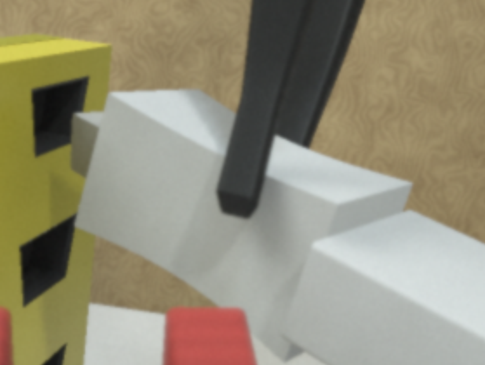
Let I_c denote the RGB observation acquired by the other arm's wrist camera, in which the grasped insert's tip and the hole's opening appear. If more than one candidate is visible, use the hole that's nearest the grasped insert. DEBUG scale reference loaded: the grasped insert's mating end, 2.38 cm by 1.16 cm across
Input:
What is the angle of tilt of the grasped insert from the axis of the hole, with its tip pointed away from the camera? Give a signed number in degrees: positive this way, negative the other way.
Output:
+17
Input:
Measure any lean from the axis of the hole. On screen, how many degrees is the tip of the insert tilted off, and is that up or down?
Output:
14°, up
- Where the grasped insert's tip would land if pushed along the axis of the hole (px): (59, 128)
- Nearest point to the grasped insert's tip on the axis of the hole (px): (106, 123)
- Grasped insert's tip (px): (105, 136)
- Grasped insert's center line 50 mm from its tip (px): (326, 255)
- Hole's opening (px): (59, 115)
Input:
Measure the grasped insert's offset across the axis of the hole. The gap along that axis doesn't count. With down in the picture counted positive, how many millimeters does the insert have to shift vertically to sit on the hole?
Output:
-2.6 mm
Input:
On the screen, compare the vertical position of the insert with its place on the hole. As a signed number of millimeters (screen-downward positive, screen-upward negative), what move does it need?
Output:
-2.6 mm
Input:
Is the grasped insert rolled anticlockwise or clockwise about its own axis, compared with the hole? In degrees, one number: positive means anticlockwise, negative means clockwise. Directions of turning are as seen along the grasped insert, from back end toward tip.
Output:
0
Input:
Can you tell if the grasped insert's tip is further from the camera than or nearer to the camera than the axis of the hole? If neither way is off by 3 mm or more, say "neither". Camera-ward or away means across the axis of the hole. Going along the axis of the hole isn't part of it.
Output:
neither
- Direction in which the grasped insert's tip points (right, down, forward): [-0.70, -0.33, 0.63]
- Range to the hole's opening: 16.7 cm
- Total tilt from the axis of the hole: 22°
